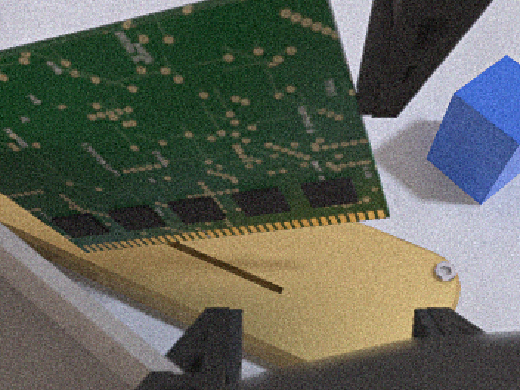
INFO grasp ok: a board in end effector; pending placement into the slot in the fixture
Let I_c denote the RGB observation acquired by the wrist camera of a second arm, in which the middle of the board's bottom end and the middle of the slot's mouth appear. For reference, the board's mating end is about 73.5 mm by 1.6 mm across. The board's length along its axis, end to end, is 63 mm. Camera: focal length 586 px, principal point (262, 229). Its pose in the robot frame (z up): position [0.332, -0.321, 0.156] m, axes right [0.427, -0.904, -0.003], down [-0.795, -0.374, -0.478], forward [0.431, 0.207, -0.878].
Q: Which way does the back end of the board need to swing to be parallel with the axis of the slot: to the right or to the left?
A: Right
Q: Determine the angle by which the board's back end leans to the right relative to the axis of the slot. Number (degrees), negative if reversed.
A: -18
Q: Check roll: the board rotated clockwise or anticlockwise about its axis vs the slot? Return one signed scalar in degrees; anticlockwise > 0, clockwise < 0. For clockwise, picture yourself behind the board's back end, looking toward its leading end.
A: +23
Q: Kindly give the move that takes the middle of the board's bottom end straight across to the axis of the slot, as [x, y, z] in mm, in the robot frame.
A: [-1.2, 21.9, 0.0]
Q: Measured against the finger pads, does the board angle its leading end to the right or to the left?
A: Right
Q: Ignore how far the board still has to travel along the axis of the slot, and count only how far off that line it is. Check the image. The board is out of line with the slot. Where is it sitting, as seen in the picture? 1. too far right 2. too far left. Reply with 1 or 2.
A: 1
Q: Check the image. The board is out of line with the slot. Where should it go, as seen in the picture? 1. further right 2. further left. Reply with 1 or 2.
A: 2
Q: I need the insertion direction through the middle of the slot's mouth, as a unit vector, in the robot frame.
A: [0.00, 0.00, -1.00]
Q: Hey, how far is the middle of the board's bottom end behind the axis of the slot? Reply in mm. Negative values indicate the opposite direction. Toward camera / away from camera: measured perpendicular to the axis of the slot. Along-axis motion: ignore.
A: -13.5
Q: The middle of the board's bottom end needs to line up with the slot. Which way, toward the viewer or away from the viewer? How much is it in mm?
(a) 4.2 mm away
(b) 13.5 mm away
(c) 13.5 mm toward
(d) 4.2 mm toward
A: b
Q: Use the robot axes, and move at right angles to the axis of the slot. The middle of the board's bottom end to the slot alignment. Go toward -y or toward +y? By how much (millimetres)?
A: +y, 21.9 mm
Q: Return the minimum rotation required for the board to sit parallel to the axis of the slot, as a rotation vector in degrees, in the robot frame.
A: [16, 9, 0]
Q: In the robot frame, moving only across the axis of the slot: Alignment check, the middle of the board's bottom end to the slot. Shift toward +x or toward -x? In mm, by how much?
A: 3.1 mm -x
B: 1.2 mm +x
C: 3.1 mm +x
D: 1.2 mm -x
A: D
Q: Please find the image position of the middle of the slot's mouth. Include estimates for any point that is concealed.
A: (152, 234)
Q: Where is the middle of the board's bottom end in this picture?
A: (226, 233)
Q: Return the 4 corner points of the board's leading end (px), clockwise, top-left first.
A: (93, 246), (382, 212), (382, 219), (92, 252)
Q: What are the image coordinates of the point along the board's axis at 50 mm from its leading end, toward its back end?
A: (109, 98)
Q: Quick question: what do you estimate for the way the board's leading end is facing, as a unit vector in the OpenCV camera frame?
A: [0.31, 0.43, 0.85]
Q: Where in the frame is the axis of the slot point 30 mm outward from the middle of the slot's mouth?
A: (128, 168)
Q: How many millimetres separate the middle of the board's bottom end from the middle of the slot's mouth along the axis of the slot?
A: 15.9 mm
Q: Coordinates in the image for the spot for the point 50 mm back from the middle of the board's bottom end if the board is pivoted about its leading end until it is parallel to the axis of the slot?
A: (207, 79)
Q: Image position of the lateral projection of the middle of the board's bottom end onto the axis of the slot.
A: (140, 202)
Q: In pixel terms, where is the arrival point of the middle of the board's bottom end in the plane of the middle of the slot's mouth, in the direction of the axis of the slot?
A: (229, 263)
